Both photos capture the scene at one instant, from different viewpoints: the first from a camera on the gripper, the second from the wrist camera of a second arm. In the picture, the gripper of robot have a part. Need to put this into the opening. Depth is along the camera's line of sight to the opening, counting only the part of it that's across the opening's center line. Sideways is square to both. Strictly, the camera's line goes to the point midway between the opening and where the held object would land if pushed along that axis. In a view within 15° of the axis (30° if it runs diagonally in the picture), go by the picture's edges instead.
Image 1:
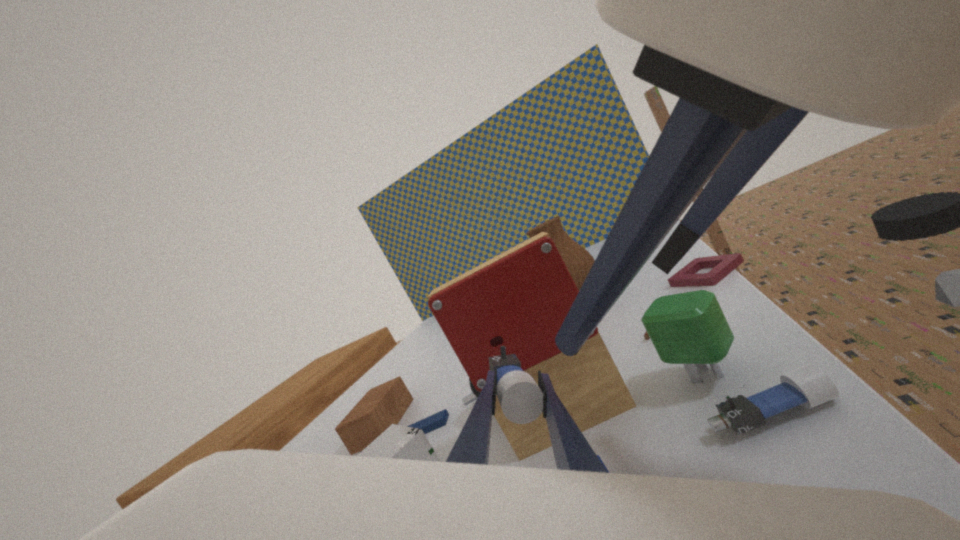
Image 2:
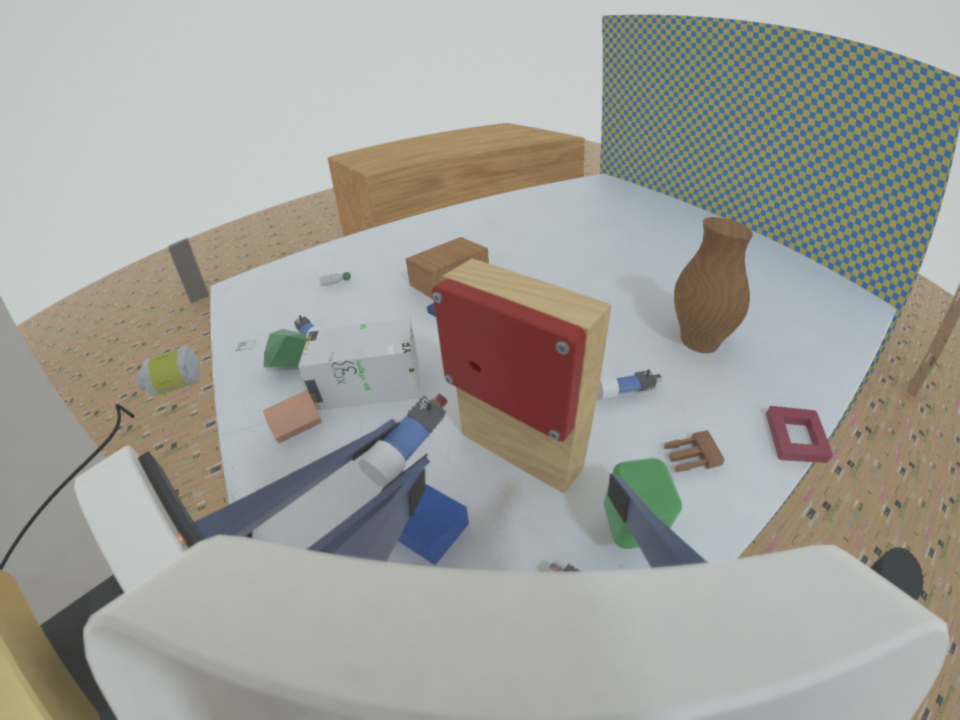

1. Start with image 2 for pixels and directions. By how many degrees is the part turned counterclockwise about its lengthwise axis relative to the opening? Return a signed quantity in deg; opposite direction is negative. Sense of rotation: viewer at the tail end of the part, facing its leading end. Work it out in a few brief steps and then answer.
Across its leading end, its midline runs from (435, 393) to (447, 402)
Matched to the opening, that would run from (435, 395) to (448, 400)
So it's rolled about 22° clockwise
Final answer: -22

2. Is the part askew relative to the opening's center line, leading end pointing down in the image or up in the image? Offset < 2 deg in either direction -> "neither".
Up

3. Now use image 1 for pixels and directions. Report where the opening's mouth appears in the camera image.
(496, 341)

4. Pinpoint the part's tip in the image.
(500, 359)

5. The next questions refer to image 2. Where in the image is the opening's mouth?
(474, 366)

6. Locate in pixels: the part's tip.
(441, 398)

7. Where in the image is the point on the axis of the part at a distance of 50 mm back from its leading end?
(379, 467)

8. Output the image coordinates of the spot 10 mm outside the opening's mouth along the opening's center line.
(462, 377)

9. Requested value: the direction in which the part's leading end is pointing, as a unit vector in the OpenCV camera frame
[0.51, -0.56, 0.65]

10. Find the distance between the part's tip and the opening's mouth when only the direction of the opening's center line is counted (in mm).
27.4 mm

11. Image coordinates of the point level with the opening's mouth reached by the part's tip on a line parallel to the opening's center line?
(476, 369)

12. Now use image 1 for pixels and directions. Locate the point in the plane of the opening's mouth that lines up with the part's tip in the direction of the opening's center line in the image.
(499, 342)

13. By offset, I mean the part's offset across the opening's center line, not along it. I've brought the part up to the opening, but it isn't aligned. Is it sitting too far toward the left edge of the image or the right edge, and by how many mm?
The right edge, 1.7 mm

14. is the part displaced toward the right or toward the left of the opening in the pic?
toward the right
